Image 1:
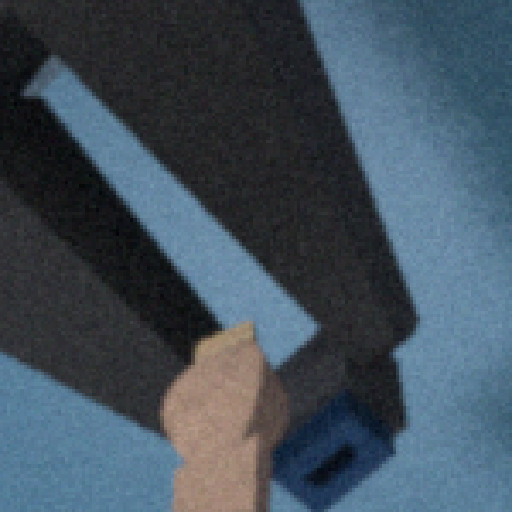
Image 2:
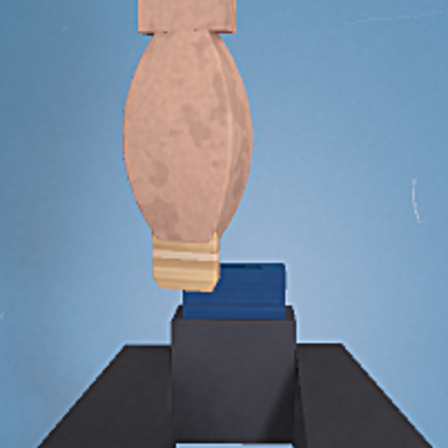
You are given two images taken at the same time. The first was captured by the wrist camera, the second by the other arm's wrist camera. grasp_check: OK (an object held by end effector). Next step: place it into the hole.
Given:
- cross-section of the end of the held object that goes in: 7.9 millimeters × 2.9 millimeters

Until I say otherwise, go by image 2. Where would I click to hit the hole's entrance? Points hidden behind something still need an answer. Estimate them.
(234, 267)
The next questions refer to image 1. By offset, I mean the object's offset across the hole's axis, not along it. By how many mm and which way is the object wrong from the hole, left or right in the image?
12.8 mm left
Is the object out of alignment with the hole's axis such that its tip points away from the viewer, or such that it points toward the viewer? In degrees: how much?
0 degrees
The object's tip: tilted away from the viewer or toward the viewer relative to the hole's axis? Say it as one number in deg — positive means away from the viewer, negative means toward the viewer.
0
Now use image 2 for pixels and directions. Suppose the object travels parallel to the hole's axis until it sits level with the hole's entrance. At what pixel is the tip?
(189, 294)
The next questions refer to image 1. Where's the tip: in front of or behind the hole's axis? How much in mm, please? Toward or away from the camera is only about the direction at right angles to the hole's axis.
19.5 mm in front
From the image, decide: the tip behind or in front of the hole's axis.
in front
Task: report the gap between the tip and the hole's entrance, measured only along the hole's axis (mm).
0.7
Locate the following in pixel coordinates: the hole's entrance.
(332, 467)
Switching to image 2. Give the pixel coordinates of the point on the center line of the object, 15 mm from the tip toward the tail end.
(188, 151)
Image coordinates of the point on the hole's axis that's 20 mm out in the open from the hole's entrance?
(236, 116)
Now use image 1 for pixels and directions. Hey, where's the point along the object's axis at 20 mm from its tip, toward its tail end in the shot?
(225, 427)
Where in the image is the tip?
(229, 338)
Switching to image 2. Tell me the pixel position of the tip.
(189, 288)
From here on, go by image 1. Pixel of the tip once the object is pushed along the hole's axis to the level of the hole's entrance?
(229, 335)
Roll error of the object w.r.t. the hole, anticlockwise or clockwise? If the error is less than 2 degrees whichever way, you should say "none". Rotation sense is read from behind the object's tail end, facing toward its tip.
clockwise
